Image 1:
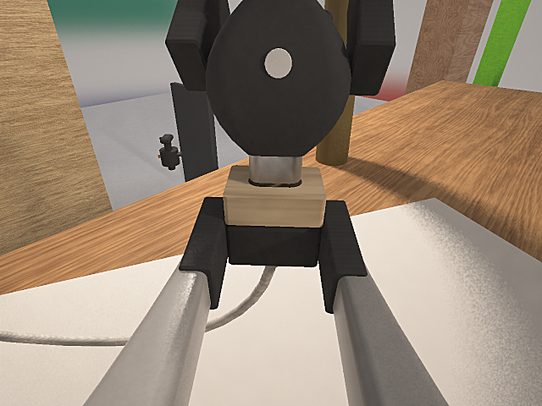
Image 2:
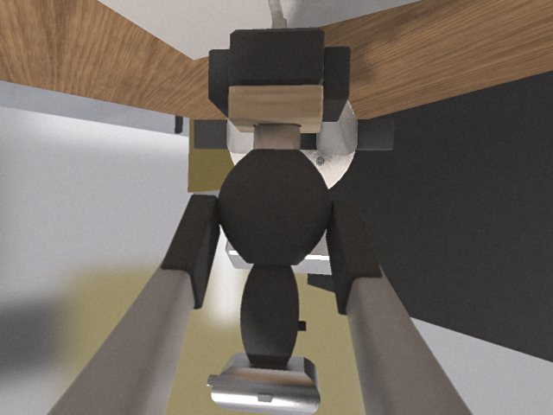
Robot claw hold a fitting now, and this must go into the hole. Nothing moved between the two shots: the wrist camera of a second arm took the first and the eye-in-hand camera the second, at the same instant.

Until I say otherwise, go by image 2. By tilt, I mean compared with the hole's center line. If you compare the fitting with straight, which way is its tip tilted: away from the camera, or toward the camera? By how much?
Away from the camera, 6.5 degrees
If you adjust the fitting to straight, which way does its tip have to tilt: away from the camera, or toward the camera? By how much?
Toward the camera, 6.5 degrees
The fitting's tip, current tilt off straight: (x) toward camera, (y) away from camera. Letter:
y
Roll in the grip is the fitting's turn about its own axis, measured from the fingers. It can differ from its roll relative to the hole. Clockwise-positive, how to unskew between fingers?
+5.5°
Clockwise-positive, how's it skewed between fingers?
-5.5°
